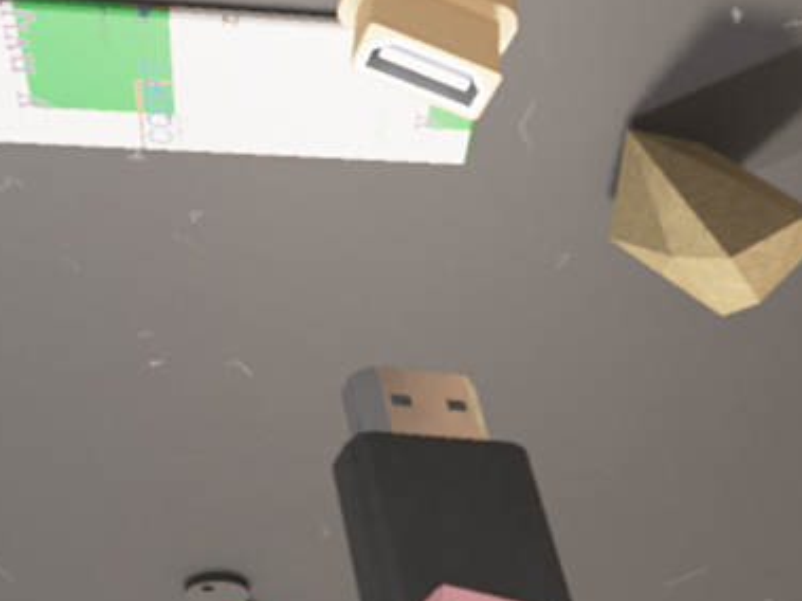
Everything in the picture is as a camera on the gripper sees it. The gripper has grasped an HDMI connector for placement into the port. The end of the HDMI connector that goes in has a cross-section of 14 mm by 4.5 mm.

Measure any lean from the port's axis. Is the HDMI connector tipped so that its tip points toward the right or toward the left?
Its tip points toward the left.

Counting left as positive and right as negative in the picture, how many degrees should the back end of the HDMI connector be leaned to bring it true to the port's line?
14°

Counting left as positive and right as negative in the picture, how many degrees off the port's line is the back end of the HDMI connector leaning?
-14°

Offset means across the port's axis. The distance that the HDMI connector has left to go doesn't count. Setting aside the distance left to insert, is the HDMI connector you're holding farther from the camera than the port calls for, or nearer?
Farther

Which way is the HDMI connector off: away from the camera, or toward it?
away
